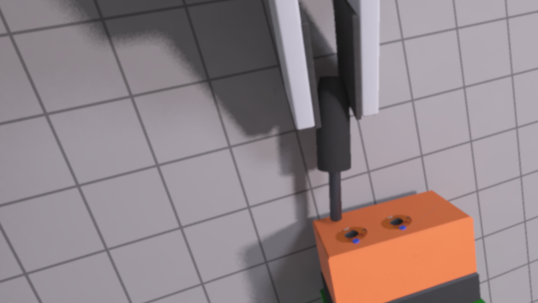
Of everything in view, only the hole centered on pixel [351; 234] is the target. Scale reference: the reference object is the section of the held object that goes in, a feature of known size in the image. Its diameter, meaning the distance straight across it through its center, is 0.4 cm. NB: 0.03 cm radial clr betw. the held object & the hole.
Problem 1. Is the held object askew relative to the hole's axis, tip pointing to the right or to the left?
left
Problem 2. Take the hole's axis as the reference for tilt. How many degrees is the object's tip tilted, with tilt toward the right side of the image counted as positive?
-7.5°
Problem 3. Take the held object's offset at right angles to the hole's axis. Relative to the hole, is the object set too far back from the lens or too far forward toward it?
Too far back from the lens, 10 mm.
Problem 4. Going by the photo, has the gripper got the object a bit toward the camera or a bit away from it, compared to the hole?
A bit away from the camera, 10 mm.
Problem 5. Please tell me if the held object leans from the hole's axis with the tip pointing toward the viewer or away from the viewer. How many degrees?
1.4° toward
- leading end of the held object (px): (336, 220)
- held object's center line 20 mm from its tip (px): (334, 161)
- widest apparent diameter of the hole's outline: 15 px
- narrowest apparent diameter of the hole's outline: 7 px
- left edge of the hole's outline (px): (344, 235)
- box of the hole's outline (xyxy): [344, 230, 358, 238]
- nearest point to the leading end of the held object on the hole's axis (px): (350, 230)
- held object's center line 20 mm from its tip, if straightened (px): (326, 163)
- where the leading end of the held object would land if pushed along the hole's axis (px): (336, 223)
